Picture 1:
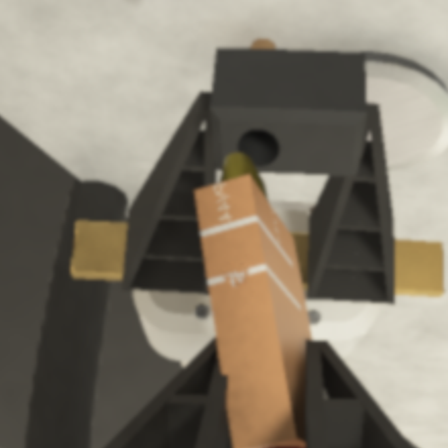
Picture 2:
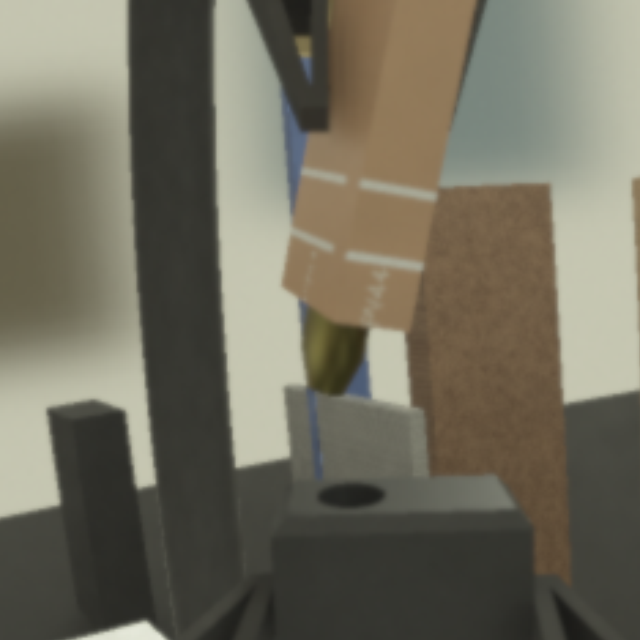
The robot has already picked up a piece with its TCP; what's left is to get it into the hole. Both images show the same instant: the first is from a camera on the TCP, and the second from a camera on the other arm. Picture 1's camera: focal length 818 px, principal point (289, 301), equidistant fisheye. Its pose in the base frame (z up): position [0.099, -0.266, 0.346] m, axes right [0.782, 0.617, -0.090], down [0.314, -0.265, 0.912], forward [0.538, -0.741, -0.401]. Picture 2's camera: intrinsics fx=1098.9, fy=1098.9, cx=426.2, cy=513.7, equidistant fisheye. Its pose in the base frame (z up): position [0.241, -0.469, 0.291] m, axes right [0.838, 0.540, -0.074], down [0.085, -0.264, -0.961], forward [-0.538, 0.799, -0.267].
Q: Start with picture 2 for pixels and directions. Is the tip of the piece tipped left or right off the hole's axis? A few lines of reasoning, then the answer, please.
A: Tip at (325, 389)
30 mm back along its center line: (370, 143)
If it were straight, that would be at (319, 140)
The difference has a component of 50.7 px right
At about 8.52 px/mm, that's 50.7 / 8.52 = 6.0 mm
Its back end leans asin(6.0 / 30) = 12° that way, so its tip points left
Answer: Left
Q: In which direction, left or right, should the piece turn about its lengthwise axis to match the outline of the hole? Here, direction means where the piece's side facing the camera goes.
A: Left
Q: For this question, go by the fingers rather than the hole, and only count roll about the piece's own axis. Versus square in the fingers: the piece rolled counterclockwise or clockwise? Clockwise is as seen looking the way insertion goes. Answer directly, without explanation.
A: Counterclockwise
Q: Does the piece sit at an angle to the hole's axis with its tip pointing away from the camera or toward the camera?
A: Away
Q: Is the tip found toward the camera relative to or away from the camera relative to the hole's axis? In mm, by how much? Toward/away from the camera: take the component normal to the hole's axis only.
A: 10.8 mm away
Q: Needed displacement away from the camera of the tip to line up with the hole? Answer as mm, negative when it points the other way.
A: -10.8
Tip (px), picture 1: (238, 162)
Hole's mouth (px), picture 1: (258, 148)
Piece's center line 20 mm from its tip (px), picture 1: (257, 270)
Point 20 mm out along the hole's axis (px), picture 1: (253, 242)
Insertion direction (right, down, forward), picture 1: [0.03, -0.91, 0.41]
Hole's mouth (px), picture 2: (351, 495)
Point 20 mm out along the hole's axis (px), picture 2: (346, 318)
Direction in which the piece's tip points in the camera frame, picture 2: [-0.19, 0.94, 0.29]
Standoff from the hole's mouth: 10.6 mm
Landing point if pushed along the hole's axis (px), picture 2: (328, 475)
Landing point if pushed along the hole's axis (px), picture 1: (242, 113)
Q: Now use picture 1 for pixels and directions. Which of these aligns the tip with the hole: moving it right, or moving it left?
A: Right
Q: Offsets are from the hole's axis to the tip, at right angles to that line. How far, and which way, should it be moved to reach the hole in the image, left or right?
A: 3.4 mm right
